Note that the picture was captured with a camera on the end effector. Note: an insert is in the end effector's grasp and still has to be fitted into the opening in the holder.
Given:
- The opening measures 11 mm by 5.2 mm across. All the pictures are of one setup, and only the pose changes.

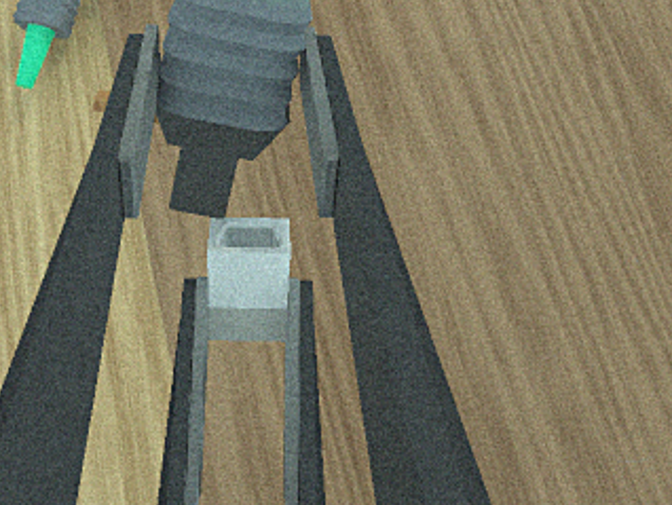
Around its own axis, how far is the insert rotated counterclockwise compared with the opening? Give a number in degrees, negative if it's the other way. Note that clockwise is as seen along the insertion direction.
-1

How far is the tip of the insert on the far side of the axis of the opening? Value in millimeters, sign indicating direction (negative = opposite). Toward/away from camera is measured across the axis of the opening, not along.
5.3
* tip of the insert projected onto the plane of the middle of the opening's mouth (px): [197, 215]

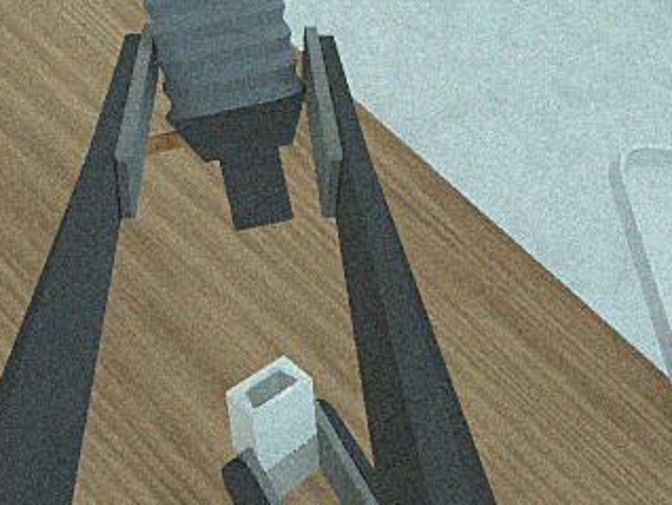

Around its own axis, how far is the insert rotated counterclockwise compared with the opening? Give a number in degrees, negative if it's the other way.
-36

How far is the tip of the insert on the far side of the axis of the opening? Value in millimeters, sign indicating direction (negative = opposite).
-3.4
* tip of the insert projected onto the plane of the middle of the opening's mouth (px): [283, 396]

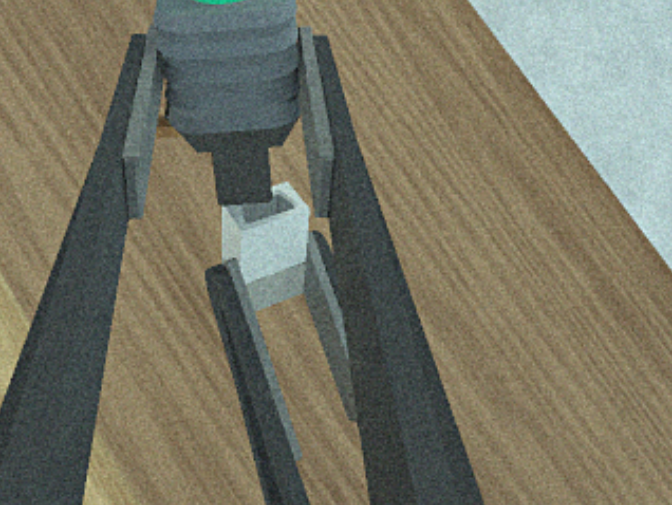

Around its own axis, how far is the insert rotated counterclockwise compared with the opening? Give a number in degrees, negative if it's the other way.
-25

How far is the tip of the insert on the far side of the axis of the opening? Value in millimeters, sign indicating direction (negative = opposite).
-0.2
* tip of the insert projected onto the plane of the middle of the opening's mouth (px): [245, 205]

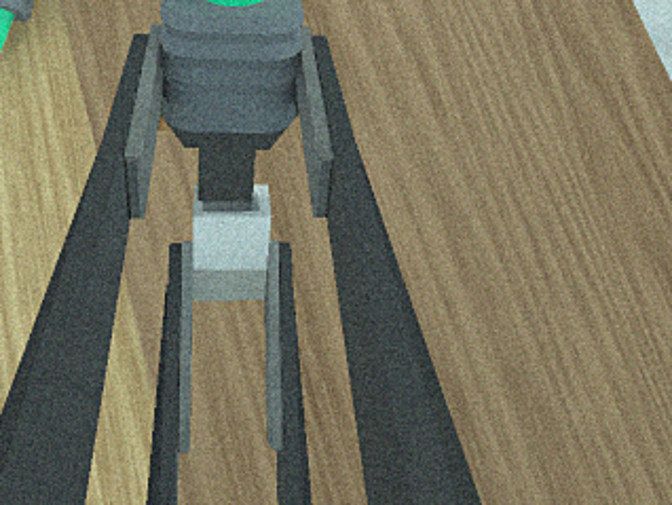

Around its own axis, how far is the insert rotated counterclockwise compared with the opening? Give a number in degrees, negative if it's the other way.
-2

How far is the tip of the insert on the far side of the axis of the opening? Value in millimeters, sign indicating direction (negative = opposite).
0.5
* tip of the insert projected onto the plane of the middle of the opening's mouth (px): [225, 198]

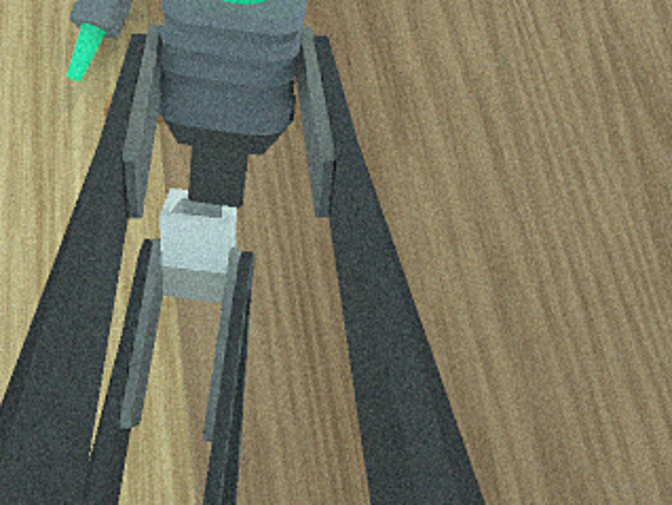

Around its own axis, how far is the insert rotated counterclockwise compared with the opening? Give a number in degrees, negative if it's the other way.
3

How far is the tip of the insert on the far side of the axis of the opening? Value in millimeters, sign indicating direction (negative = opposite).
-11.1
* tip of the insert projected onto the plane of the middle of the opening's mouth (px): [216, 241]

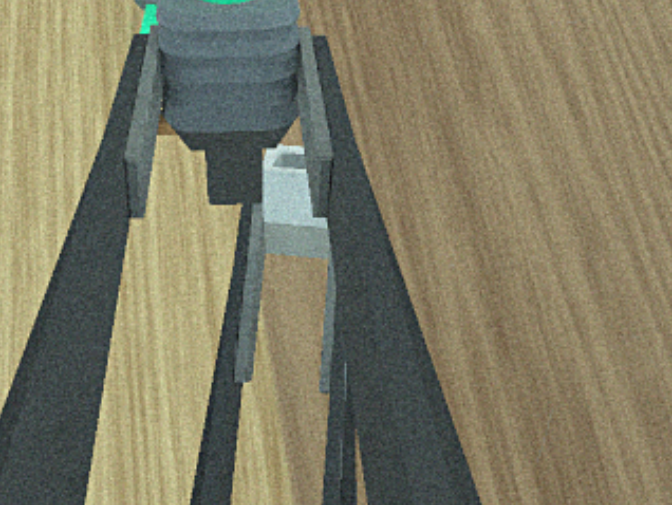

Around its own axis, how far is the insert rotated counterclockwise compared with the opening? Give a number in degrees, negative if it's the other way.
12

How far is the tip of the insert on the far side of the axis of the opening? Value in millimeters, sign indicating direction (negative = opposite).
-13.1
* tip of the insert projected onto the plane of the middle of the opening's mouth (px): [236, 203]

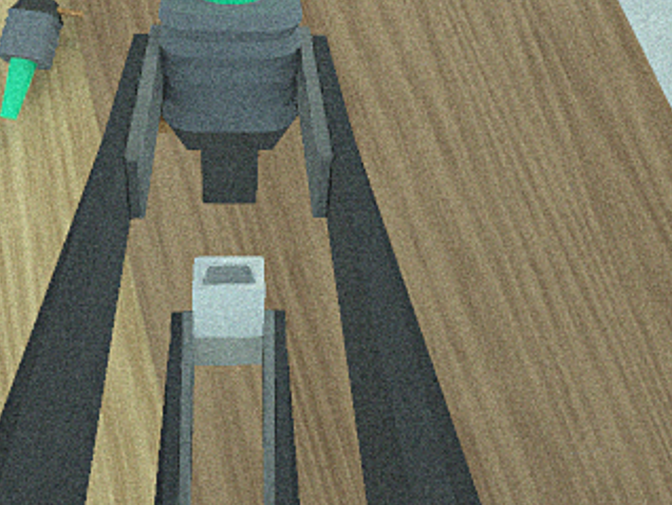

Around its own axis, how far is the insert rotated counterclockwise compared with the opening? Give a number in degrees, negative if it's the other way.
0

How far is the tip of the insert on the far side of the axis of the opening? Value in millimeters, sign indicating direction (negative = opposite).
0.0
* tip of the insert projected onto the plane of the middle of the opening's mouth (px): [228, 272]

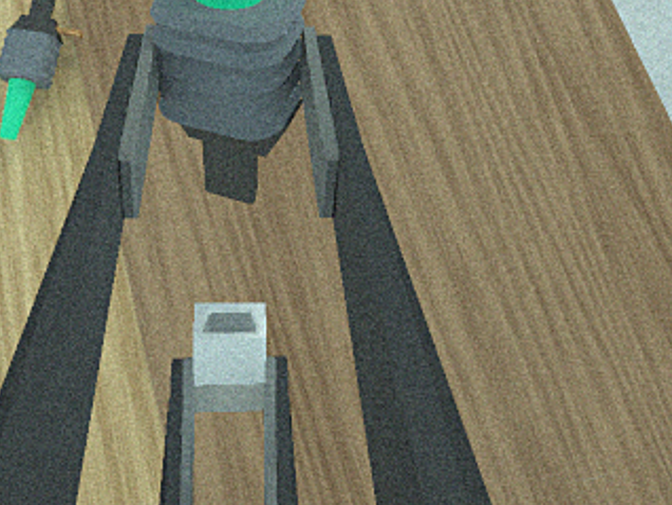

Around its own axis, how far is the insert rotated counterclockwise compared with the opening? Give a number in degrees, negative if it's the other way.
-23

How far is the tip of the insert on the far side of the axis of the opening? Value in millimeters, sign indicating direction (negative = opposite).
8.4
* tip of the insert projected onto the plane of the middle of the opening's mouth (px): [232, 289]
